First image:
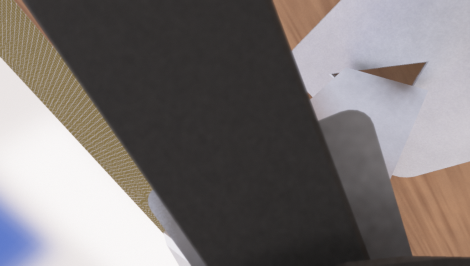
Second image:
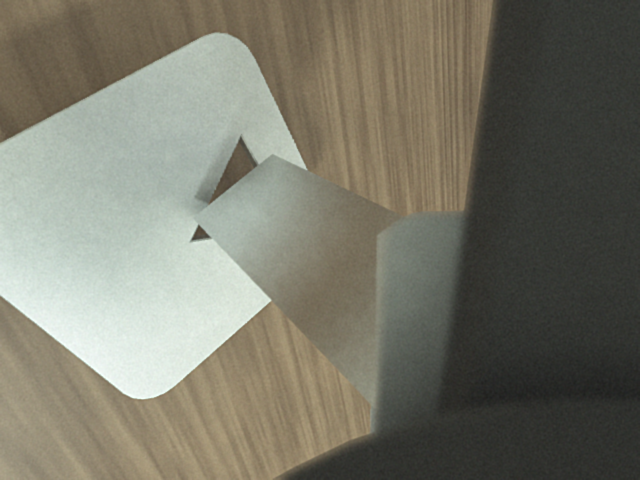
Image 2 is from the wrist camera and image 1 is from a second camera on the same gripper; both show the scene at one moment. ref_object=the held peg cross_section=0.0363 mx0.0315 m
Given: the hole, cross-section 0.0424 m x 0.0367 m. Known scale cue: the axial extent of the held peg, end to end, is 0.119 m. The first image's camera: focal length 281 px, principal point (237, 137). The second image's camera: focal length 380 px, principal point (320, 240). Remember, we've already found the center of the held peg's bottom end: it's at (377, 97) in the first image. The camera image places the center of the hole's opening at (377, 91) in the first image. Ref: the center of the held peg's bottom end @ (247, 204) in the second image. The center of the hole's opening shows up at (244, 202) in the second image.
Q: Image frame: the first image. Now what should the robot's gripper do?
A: Tilt the held peg's back end 4° to the right and 7° away from the viewer, pivoting on its tip. Twist it 24° anticlockwise, as seen from its back end. Then slide it straight in.
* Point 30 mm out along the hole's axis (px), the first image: (360, 126)
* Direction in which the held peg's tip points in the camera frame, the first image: [0.60, -0.48, 0.65]
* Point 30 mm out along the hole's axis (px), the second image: (284, 218)
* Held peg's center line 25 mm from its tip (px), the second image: (281, 230)
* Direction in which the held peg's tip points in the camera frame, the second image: [-0.58, -0.39, 0.71]
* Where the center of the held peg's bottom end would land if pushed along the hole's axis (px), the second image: (241, 202)
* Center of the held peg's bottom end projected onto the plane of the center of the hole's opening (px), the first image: (380, 91)

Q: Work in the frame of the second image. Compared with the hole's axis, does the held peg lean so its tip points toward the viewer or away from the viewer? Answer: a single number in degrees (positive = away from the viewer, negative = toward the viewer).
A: -4

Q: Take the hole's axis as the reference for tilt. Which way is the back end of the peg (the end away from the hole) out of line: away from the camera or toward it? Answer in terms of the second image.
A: Away from the camera
